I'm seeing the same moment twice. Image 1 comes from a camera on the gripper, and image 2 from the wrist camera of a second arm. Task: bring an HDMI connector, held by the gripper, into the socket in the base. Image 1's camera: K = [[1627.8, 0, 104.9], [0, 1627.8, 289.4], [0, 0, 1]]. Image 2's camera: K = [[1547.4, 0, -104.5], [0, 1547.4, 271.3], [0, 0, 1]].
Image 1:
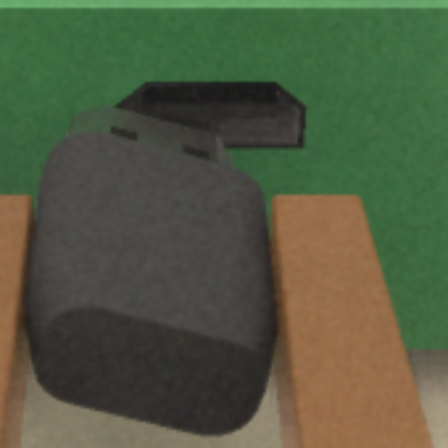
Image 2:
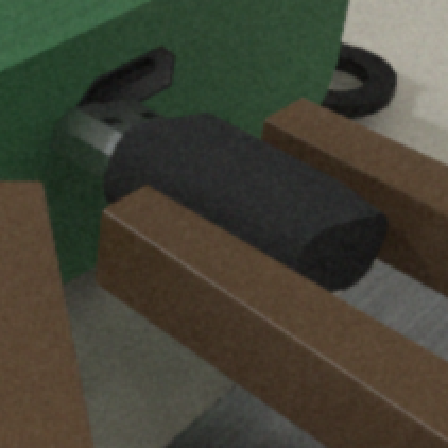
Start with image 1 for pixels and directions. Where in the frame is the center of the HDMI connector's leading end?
(152, 140)

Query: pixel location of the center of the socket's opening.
(210, 115)

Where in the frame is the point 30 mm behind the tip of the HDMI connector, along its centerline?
(151, 354)

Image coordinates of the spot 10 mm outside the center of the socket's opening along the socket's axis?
(213, 176)

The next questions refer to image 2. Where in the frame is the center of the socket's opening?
(126, 86)

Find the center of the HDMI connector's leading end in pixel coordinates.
(95, 120)

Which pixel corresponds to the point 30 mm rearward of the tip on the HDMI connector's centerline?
(320, 248)

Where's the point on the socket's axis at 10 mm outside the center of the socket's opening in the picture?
(196, 124)

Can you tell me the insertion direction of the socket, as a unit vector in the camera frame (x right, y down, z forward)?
[-0.65, -0.47, 0.60]

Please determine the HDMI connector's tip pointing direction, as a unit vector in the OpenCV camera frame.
[-0.65, -0.47, 0.60]

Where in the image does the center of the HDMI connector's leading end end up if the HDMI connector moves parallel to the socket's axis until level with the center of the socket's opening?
(94, 120)

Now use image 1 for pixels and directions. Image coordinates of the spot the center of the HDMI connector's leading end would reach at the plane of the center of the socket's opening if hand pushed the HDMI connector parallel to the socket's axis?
(152, 140)

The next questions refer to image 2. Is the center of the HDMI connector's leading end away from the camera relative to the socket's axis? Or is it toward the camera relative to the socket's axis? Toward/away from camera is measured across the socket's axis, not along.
Toward

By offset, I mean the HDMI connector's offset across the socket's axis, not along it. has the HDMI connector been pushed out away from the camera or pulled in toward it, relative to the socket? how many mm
pulled in toward the camera, 2.2 mm

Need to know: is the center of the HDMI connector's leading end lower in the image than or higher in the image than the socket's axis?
Lower

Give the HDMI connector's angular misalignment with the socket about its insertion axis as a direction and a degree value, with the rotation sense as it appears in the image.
clockwise 16.8 deg

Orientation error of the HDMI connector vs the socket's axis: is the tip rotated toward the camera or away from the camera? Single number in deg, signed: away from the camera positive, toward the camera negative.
0.0

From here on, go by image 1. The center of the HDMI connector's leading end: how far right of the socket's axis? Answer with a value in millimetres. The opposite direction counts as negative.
-4.9
